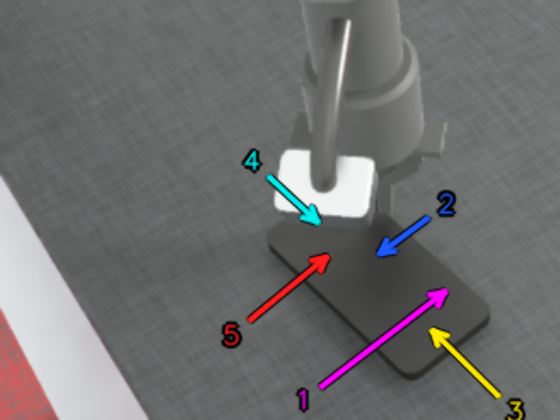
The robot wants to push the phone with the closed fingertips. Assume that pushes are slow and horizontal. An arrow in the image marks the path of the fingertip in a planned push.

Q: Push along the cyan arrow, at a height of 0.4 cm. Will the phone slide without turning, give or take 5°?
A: Yes.
